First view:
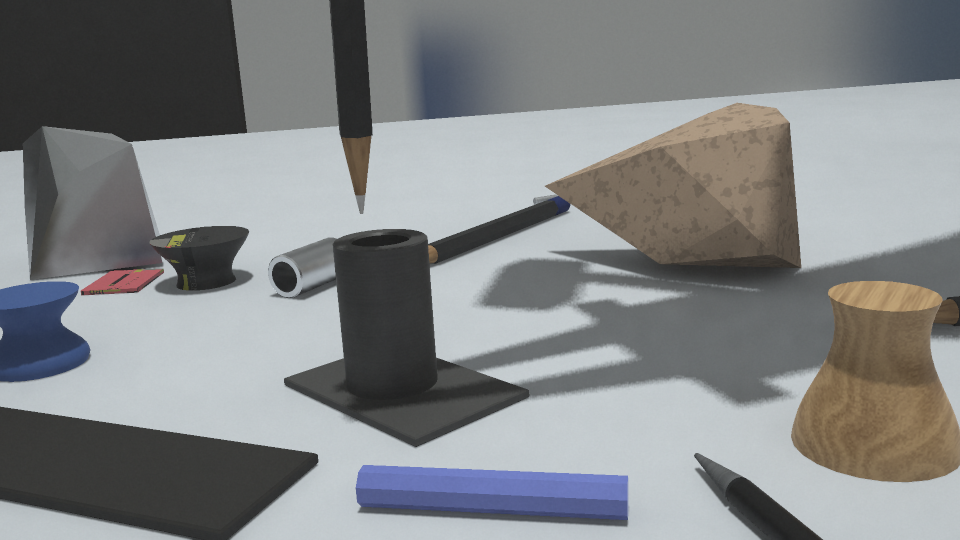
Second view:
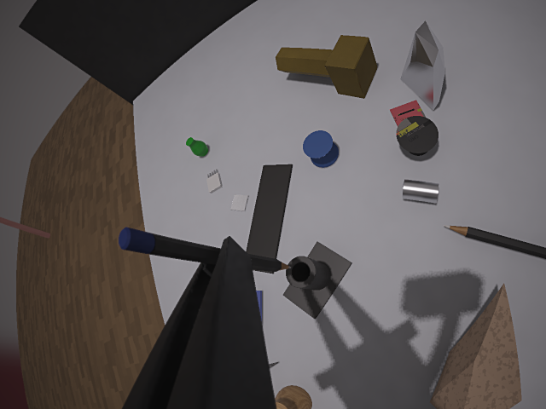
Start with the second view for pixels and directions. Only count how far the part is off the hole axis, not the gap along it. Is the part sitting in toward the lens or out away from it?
out
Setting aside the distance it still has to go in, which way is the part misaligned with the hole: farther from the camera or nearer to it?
Farther
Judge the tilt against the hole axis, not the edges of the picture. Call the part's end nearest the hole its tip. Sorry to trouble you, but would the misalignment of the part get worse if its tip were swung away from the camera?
No
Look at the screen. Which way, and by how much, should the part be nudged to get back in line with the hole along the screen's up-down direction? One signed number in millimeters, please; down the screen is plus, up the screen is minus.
+1 mm
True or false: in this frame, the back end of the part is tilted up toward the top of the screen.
False
